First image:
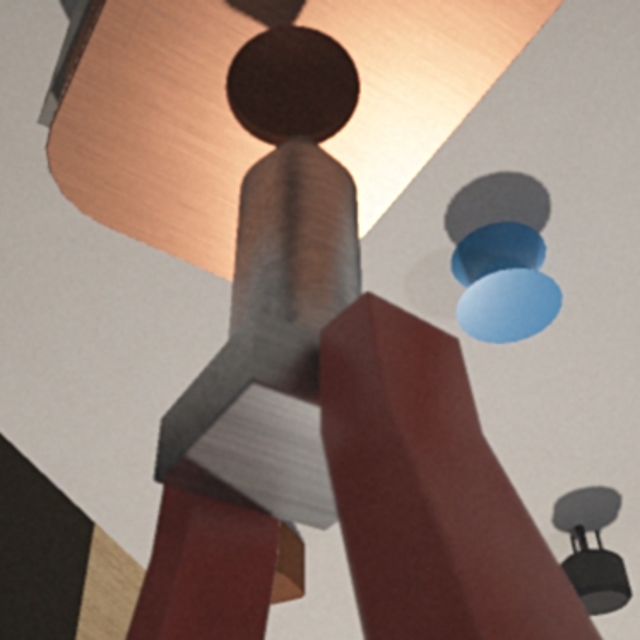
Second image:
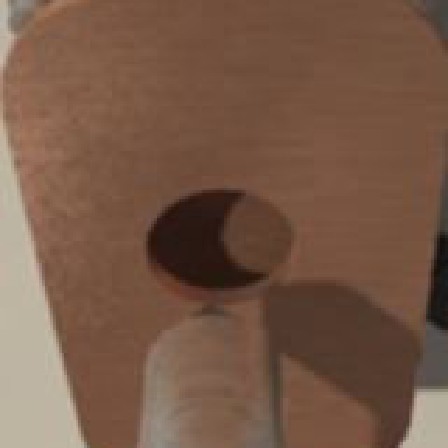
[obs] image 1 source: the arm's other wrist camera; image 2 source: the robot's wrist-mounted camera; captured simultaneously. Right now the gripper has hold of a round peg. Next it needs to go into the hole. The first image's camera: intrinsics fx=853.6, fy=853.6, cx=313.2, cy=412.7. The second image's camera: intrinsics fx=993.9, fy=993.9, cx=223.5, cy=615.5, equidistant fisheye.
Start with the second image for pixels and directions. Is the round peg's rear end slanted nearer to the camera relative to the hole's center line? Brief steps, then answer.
If it were straight, the round peg would be seen about 43° from end-on
It's seen about 39° from end-on
Its rear end leans 43 - 39 = 4° nearer to the camera, so its tip points further from the camera
So: Yes

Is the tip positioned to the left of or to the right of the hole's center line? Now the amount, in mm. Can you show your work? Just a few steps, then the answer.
Tip at (214, 319), hole at (221, 250)
Gap along the axis ≈ 17.6 mm
Pushed straight in, it lands at (213, 250)
Its miss has a component of 8.1 px to the left
Scale that way ≈ 5.92 px/mm
Offset = 8.1 / 5.92 = 1.4 mm
So: Left, 1.4 mm

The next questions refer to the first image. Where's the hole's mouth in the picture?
(293, 91)

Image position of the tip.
(299, 149)

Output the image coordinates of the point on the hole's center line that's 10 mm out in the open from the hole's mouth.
(293, 121)

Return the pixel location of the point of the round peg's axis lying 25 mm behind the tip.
(297, 251)

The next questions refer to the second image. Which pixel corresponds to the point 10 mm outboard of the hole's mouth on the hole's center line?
(222, 288)

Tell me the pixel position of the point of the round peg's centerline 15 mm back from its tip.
(213, 383)

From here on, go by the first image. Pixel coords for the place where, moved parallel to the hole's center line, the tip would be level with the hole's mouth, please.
(299, 94)

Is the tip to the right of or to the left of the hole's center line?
Right

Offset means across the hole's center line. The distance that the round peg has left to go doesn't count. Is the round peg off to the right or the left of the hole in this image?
The right
